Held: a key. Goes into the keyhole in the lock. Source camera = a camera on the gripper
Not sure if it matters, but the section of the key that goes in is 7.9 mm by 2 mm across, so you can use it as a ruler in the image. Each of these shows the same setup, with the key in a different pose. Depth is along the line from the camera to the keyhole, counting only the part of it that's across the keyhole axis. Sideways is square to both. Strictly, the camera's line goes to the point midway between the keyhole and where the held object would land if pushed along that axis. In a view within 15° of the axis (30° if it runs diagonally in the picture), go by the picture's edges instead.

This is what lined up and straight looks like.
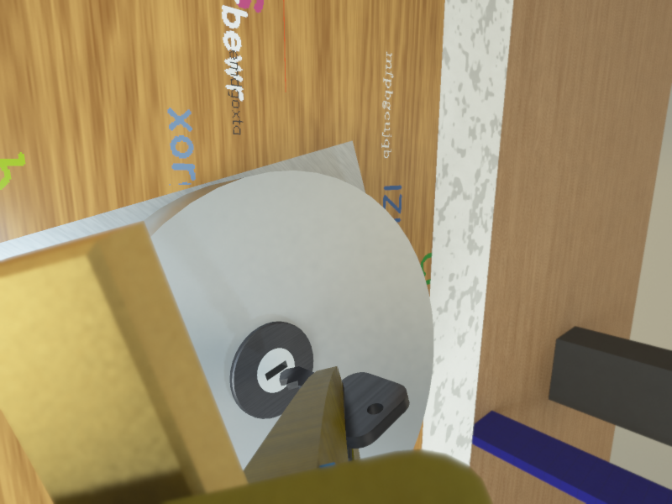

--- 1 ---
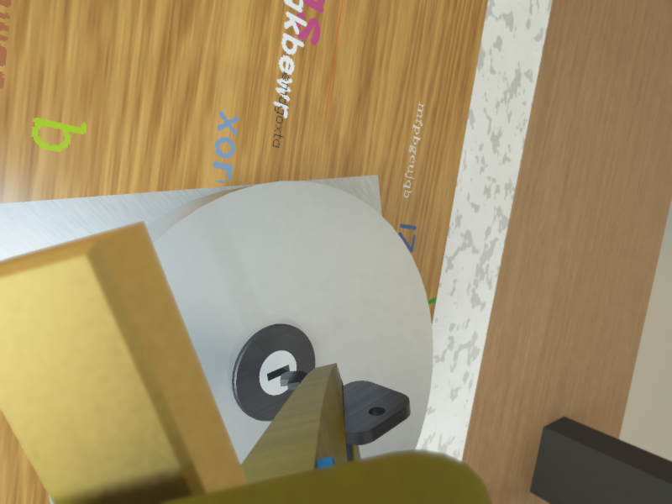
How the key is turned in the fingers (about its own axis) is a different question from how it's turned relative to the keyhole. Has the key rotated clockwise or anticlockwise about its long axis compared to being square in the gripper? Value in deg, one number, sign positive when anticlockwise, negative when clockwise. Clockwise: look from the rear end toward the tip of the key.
-11
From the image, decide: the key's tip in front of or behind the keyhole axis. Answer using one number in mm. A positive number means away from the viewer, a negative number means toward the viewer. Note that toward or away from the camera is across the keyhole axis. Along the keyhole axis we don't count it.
-0.2
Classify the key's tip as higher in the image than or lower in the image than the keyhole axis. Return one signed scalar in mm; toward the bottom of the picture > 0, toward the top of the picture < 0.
0.1
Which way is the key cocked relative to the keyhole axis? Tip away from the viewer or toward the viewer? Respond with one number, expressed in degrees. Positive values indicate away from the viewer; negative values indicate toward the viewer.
0
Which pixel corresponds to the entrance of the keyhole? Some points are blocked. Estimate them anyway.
(278, 372)
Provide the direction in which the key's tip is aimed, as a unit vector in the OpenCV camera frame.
[-0.66, -0.03, 0.75]
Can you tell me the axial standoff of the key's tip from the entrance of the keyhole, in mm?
3.9

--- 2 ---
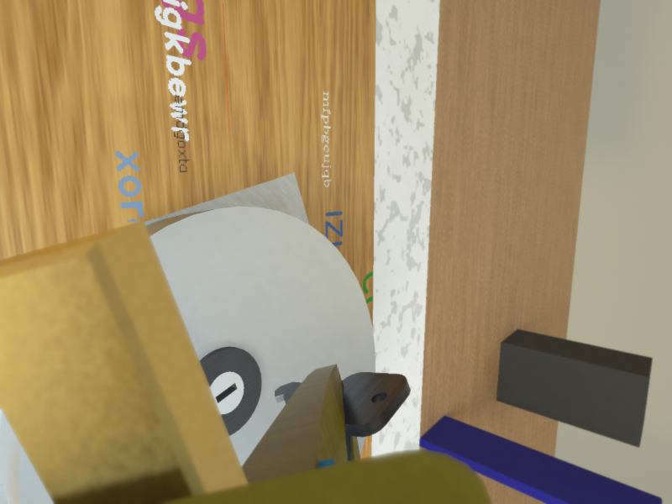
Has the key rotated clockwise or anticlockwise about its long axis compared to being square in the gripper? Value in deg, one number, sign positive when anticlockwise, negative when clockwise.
-1
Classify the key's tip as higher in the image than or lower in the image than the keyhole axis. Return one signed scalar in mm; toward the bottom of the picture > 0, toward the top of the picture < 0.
-5.4
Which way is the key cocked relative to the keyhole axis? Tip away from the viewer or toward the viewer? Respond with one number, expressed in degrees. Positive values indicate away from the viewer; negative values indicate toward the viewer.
4
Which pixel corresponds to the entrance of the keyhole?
(226, 392)
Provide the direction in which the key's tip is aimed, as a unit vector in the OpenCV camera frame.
[-0.73, 0.15, 0.67]
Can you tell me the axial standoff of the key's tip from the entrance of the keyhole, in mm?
24.5

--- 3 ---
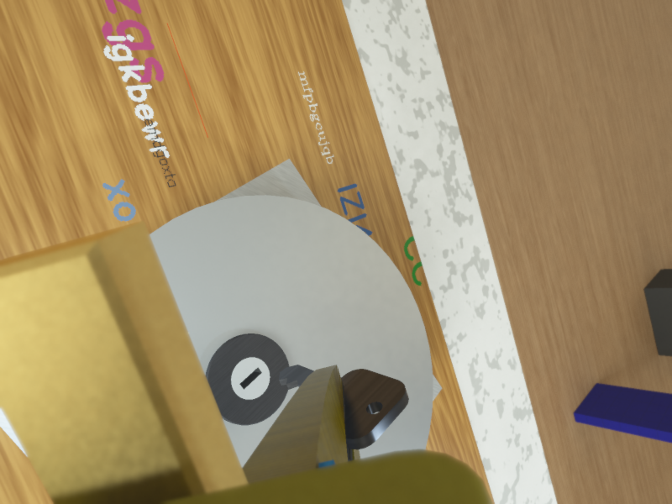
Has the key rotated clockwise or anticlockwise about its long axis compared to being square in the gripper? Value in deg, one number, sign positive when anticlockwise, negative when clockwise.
5
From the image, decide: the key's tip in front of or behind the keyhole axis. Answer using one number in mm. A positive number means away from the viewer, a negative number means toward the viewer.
2.5
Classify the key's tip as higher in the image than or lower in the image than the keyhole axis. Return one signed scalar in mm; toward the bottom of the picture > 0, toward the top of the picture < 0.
-2.8
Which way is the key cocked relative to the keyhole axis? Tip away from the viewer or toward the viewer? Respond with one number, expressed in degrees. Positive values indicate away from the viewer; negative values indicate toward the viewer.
-12
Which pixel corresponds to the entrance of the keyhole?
(250, 378)
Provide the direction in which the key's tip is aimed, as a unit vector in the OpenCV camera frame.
[-0.66, -0.02, 0.75]
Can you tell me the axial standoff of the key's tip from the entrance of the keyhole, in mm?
20.5

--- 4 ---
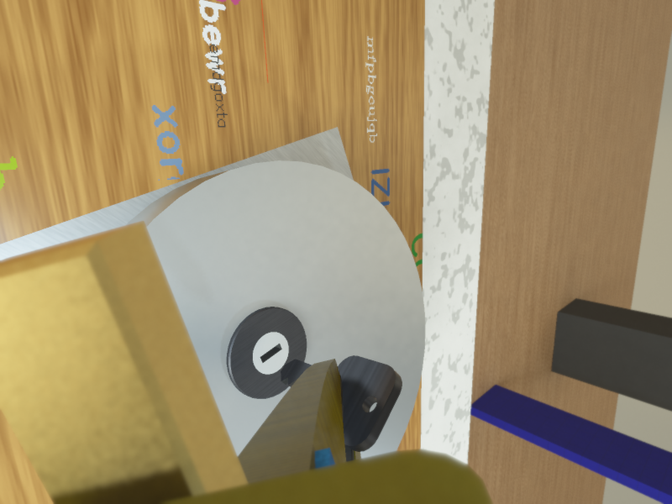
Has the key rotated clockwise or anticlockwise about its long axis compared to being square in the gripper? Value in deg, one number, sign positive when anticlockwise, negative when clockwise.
28
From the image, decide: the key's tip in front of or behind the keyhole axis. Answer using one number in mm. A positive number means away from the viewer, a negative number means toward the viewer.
-0.7
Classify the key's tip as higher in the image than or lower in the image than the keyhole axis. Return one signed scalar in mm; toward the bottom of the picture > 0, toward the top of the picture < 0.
3.1
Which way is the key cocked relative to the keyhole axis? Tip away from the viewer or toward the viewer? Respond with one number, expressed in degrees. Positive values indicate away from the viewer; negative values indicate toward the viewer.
2
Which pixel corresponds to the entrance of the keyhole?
(271, 353)
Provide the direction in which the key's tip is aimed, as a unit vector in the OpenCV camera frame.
[-0.63, 0.00, 0.78]
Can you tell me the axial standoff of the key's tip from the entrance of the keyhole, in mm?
11.2

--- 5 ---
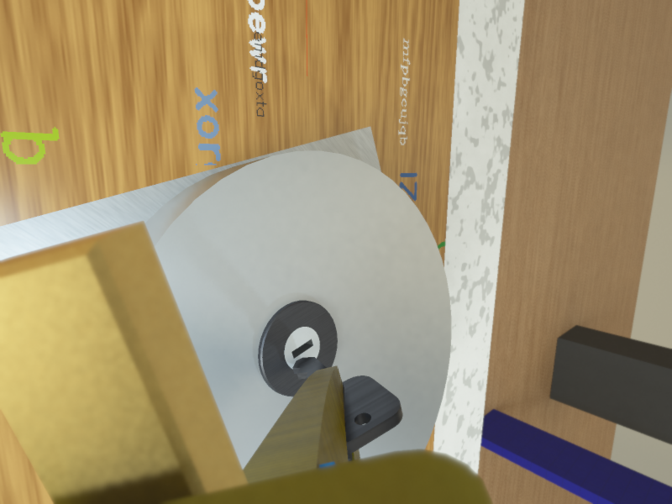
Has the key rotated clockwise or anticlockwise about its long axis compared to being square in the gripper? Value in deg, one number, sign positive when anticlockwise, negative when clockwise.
-1
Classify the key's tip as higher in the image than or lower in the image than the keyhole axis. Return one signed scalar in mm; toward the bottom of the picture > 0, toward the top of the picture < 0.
4.0
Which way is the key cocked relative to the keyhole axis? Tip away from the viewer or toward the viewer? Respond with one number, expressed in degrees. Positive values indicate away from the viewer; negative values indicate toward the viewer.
10
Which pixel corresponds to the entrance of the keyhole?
(302, 348)
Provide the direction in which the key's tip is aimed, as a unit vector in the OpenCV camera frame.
[-0.46, -0.14, 0.88]
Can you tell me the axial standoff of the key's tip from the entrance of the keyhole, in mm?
0.5
